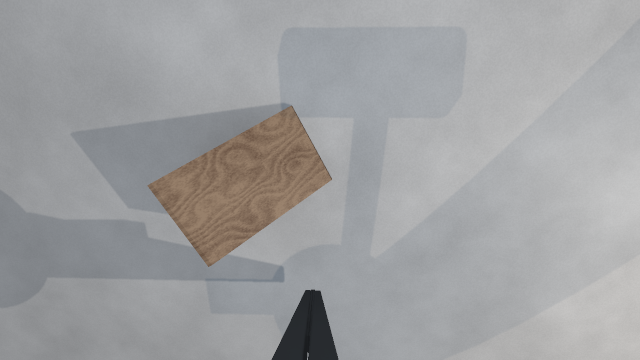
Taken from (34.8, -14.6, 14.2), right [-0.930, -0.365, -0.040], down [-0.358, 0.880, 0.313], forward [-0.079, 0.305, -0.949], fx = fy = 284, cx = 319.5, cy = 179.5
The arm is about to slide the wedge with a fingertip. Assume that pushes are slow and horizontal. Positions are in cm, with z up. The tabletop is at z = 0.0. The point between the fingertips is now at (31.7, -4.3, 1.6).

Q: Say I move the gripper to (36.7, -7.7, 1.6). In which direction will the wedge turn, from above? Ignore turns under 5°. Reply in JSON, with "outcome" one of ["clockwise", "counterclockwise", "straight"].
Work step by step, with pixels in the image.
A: The push goes from (313, 297) to (242, 210).
In the image, it goes mostly up.
The center of mass is at (241, 185).
The push's line passes left of the center of mass.
Pushing up, left of the center of mass, turns it clockwise.
Answer: {"outcome": "clockwise"}
